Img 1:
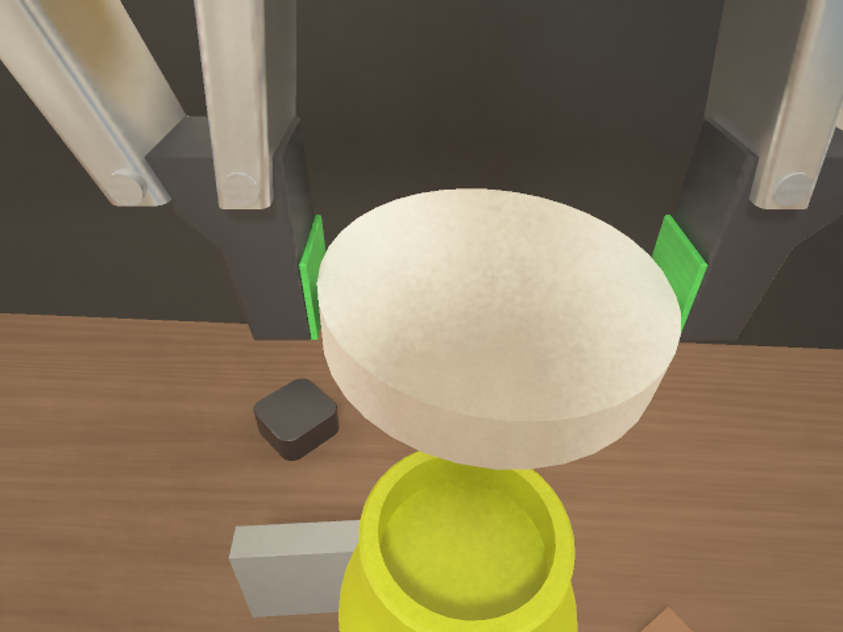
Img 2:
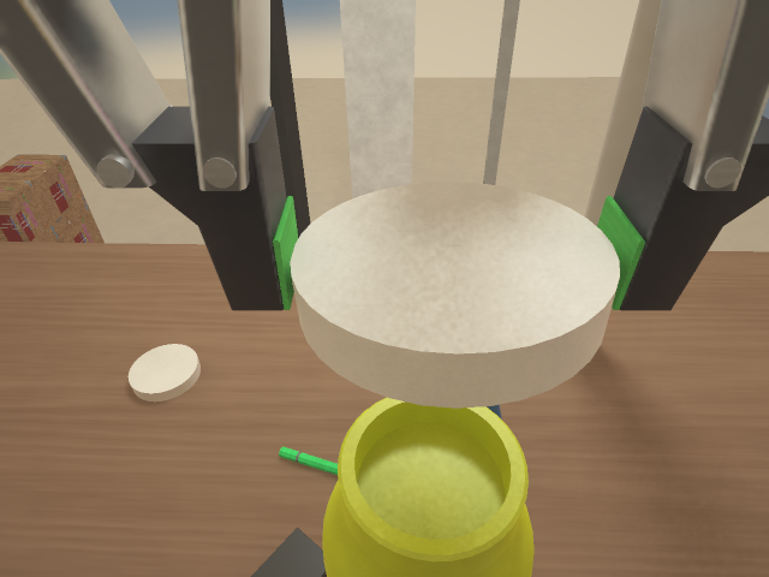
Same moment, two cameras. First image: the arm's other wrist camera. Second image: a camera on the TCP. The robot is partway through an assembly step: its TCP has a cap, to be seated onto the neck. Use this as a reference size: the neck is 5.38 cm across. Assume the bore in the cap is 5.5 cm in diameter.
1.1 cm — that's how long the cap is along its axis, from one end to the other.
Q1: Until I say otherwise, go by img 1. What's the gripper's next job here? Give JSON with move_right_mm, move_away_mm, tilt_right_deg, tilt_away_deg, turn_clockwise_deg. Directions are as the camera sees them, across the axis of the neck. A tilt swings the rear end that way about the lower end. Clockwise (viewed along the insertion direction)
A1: {"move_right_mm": 0.7, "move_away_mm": -2.7, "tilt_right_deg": -2, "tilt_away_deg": 3, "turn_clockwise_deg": 0}
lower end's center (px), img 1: [487, 326]
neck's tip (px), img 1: [466, 527]
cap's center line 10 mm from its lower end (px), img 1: [495, 283]
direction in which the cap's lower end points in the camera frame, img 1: [-0.05, 0.74, 0.67]
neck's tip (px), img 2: [431, 460]
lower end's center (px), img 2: [447, 294]
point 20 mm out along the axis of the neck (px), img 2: [435, 416]
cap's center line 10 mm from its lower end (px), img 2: [448, 252]
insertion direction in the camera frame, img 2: [0.02, 0.78, 0.62]
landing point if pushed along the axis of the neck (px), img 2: [433, 469]
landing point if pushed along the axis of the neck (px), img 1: [464, 517]
